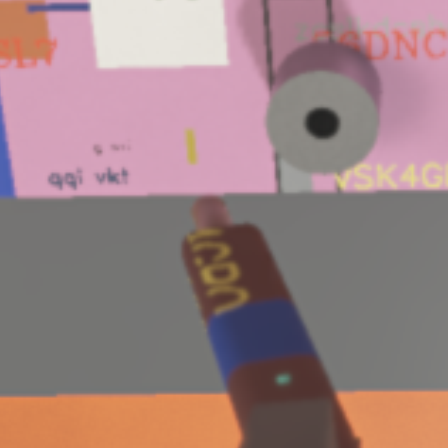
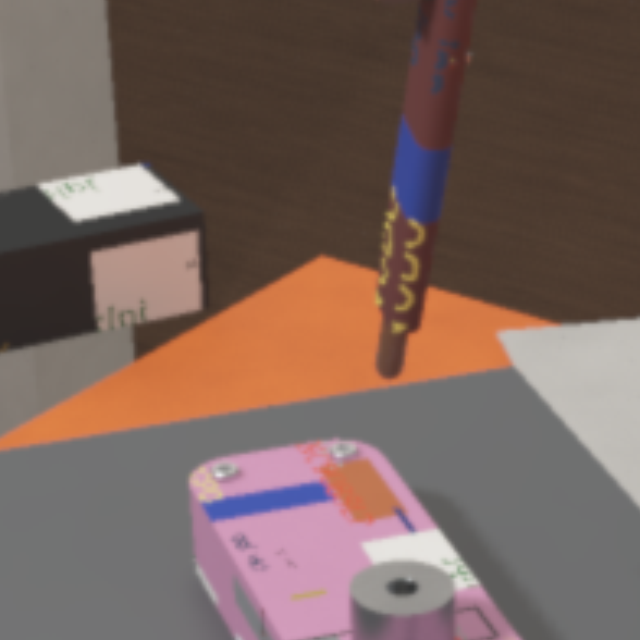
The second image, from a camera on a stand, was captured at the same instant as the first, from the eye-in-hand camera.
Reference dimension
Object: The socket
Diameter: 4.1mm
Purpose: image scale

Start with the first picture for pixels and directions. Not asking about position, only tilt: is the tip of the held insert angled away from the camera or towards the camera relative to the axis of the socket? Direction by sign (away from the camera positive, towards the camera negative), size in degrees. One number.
+7
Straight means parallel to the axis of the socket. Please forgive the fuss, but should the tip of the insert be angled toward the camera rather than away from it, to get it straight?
Yes
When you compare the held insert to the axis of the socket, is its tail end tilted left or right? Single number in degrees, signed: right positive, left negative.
+16
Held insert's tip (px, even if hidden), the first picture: (207, 206)
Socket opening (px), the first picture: (322, 123)
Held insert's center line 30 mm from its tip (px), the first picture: (262, 347)
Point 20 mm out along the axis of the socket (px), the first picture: (310, 201)
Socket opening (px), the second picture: (402, 587)
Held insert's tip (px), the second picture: (388, 372)
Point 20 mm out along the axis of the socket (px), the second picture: (401, 444)
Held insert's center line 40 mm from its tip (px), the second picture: (432, 94)
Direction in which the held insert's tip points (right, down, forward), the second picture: [-0.14, 0.60, 0.79]
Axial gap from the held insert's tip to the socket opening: 24.4 mm
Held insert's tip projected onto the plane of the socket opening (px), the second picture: (389, 545)
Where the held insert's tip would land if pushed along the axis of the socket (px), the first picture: (234, 110)
